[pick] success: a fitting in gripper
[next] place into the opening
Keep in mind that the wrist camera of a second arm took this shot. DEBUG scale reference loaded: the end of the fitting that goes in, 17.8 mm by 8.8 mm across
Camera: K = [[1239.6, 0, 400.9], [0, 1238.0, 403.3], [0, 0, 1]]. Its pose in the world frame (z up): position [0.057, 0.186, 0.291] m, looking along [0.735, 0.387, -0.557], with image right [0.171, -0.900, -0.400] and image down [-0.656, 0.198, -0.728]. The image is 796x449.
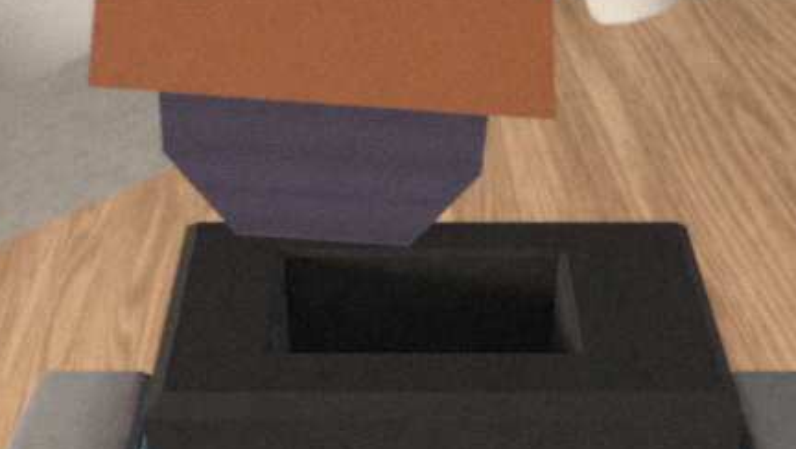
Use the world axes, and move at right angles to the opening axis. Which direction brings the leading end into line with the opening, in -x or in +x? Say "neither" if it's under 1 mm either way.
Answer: +x
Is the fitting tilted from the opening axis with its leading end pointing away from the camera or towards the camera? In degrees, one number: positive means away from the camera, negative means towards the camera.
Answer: 0
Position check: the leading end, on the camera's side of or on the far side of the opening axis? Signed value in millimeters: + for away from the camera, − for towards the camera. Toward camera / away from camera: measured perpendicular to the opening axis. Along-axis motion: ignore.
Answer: -3.0
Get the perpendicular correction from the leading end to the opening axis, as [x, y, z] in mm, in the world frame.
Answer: [4.2, -5.0, -2.2]
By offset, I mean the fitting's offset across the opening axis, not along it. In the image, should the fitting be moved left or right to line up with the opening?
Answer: Right
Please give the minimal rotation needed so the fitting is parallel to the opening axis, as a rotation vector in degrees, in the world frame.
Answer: [-4, -1, 0]
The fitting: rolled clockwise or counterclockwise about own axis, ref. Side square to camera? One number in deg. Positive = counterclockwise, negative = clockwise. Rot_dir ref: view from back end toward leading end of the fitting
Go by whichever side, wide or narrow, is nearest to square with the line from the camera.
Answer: -4
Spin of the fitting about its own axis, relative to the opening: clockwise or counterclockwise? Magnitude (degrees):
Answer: Clockwise, 2°
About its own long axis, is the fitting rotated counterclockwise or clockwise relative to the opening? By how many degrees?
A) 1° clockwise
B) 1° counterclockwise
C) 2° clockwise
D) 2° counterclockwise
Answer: C
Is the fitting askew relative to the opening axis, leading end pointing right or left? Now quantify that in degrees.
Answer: Left, 4°
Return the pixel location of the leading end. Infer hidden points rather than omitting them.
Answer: (325, 216)
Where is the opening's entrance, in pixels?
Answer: (422, 298)
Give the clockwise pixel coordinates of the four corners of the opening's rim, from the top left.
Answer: (282, 252), (559, 252), (576, 348), (270, 348)
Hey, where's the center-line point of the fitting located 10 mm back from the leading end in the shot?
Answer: (329, 67)
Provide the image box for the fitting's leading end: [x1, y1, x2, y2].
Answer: [236, 188, 411, 246]
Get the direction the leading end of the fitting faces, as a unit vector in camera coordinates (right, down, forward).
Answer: [-0.06, 0.75, 0.66]
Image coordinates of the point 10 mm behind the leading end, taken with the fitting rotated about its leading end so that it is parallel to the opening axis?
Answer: (318, 66)
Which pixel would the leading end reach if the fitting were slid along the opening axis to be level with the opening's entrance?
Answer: (331, 327)
